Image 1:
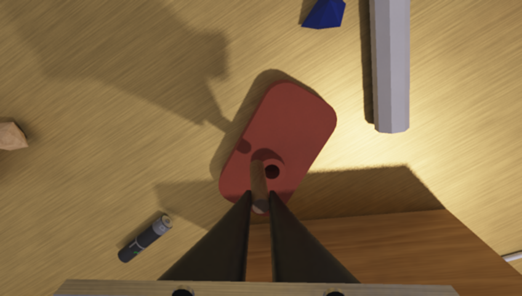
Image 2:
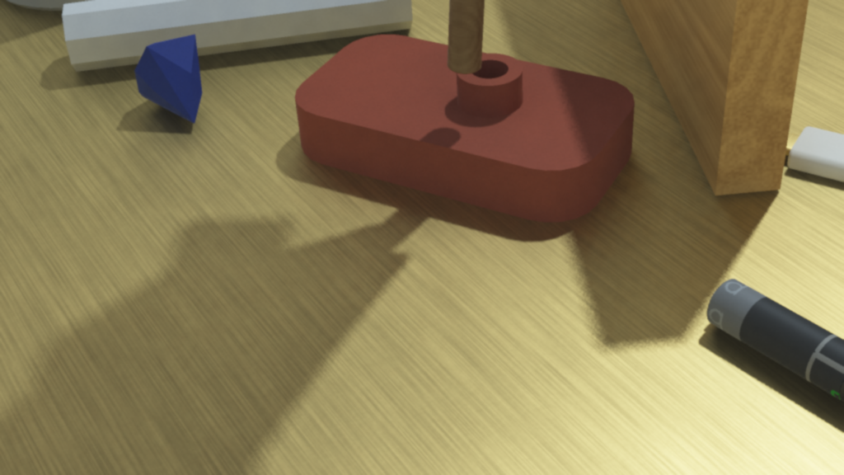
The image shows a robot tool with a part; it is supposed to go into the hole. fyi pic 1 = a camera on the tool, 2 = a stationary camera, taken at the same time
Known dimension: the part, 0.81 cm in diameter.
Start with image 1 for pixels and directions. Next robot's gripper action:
Swing the part's back end 4 deg nearer to the camera, pivoting on its tip. Shift the part 8 mm to the right and 7 mm further from the camera. Then slide it straight in.
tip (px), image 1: (256, 165)
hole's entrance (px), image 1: (271, 171)
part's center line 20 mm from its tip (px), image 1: (258, 184)
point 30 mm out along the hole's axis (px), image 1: (275, 197)
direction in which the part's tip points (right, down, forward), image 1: [-0.06, -0.41, 0.91]
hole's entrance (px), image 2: (489, 69)
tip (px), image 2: (464, 66)
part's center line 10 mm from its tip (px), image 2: (465, 28)
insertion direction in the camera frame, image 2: [0.05, 0.80, 0.60]
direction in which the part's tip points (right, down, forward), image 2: [-0.02, 0.82, 0.57]
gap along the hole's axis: 6 mm
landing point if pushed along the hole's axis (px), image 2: (465, 88)
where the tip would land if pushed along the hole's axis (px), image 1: (256, 161)
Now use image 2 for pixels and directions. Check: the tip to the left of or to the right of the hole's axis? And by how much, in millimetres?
6 mm left
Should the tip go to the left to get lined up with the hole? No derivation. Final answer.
no
